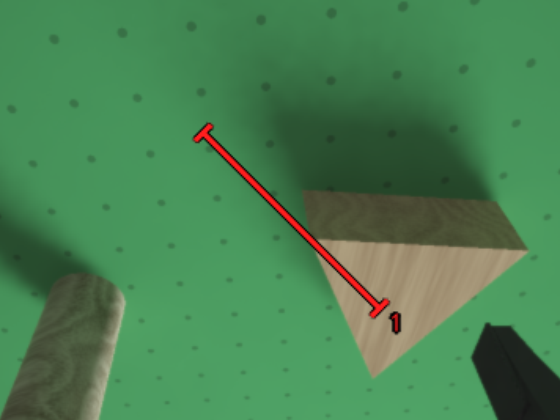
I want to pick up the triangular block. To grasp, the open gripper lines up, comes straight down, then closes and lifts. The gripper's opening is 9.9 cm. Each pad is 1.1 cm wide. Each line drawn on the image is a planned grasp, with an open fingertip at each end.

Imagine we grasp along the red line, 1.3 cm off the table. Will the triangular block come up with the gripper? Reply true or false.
false
